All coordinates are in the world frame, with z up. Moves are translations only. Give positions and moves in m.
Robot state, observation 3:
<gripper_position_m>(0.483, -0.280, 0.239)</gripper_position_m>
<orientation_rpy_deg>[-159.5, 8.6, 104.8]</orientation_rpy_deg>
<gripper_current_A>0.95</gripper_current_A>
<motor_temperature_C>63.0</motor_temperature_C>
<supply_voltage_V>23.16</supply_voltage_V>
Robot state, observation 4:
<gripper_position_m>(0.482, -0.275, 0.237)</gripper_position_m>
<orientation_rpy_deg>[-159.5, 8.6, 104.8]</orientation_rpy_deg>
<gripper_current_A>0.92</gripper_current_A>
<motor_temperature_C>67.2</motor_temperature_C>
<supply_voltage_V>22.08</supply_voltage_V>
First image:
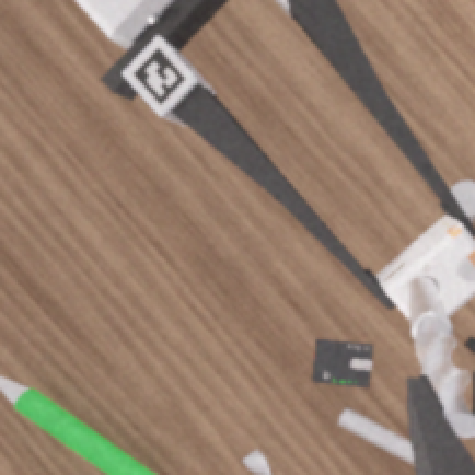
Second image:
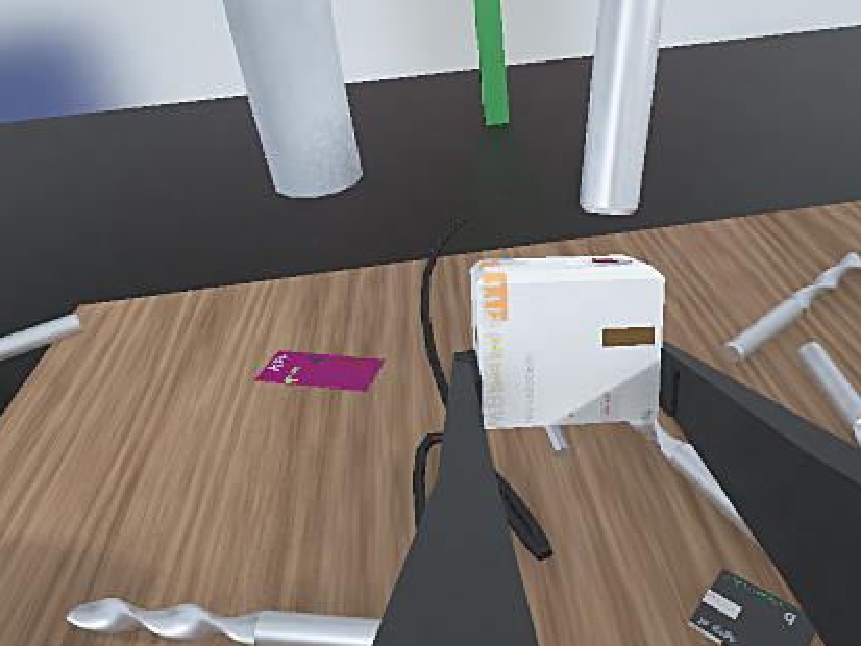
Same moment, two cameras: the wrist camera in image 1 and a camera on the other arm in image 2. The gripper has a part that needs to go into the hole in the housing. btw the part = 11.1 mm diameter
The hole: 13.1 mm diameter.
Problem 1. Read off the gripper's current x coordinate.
0.482 m
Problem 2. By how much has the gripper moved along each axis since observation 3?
(-0.001, 0.005, -0.002)
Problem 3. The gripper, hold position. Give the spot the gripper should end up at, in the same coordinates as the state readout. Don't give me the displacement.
(0.482, -0.275, 0.237)
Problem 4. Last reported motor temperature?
67.2 C
